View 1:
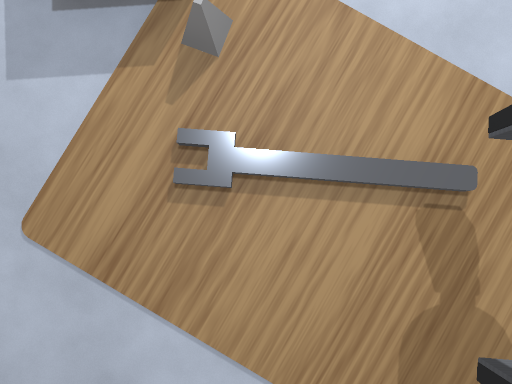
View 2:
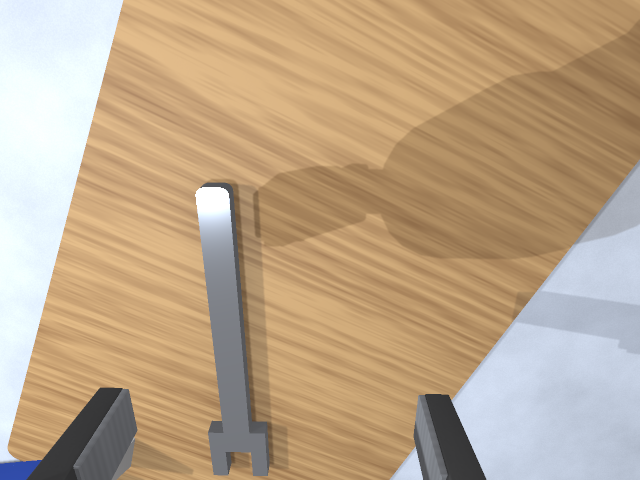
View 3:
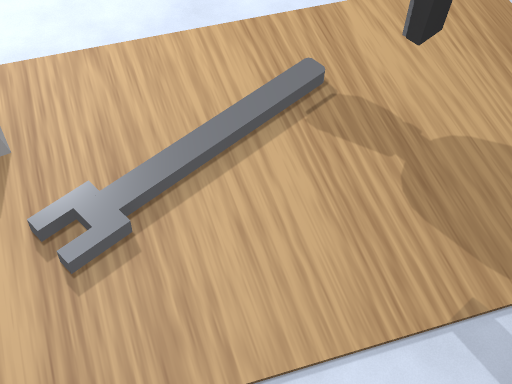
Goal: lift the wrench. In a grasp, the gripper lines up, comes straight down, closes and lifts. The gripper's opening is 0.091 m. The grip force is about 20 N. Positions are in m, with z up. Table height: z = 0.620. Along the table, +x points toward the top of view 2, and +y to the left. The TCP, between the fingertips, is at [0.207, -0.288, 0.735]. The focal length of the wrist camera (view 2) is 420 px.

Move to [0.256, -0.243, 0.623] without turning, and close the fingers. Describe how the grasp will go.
It swings in the fingers, since they grip too far from its center of mass.
